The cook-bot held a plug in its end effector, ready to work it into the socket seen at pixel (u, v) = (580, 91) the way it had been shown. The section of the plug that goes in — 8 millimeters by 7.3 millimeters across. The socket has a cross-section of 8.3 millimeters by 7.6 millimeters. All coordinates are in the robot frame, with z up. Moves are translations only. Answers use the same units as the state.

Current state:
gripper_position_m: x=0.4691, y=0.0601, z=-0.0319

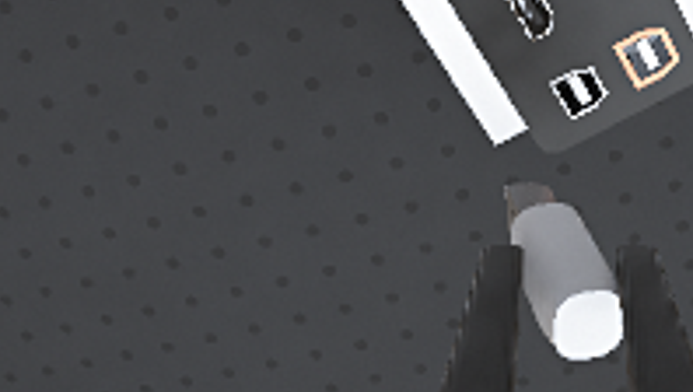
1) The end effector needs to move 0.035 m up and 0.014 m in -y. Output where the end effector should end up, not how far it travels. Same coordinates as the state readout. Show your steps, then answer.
Now at x=0.4691, y=0.0601, z=-0.0319
Move by x=0.0000, y=-0.0140, z=0.0350
x: 0.4691 + 0.0000 = 0.4691
y: 0.0601 - 0.0140 = 0.0461
z: -0.0319 + 0.0350 = 0.0031
Answer: x=0.4691, y=0.0461, z=0.0031
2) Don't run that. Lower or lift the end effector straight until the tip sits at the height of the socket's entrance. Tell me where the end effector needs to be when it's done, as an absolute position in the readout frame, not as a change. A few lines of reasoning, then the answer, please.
Now at x=0.4691, y=0.0601, z=-0.0319
Move by x=0.0000, y=0.0000, z=-0.0307
x: 0.4691 + 0.0000 = 0.4691
y: 0.0601 + 0.0000 = 0.0601
z: -0.0319 - 0.0307 = -0.0626
Answer: x=0.4691, y=0.0601, z=-0.0626
